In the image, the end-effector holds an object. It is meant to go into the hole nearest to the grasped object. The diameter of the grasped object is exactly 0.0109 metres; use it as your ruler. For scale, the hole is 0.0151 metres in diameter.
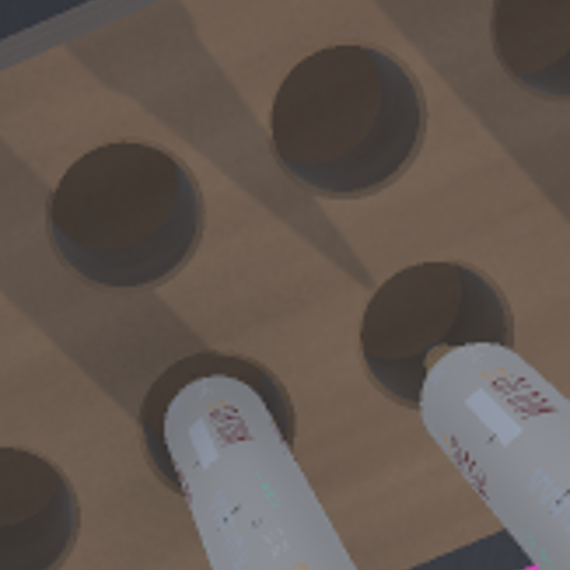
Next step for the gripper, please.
It's lined up and straight, so push it straight in.
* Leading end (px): (430, 348)
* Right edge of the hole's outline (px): (507, 334)
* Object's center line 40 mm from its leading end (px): (534, 458)
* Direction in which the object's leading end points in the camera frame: [0.00, -0.19, 0.98]
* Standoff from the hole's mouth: 5 mm
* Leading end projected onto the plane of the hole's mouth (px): (420, 338)
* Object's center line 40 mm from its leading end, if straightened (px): (534, 458)
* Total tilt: 0 degrees
